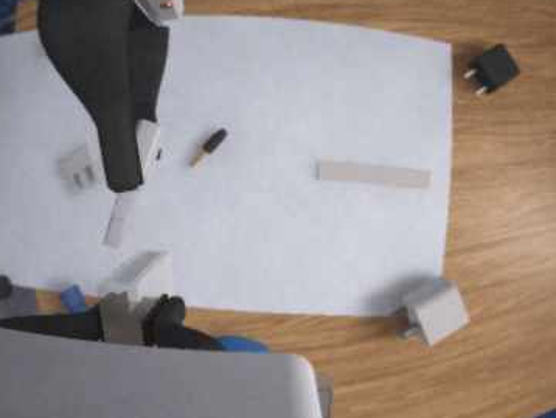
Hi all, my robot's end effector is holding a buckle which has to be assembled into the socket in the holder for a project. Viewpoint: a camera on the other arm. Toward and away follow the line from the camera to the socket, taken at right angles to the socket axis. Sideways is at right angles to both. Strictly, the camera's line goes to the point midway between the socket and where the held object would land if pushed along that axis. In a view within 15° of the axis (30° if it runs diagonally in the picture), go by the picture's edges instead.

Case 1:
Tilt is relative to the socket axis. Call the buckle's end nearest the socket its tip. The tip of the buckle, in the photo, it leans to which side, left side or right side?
left
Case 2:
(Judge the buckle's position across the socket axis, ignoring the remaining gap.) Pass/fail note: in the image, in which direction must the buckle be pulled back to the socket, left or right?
Right
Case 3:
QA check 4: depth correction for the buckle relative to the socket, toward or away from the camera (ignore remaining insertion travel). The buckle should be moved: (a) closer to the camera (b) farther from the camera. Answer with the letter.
a
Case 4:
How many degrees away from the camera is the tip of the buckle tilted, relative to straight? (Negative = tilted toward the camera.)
-3°
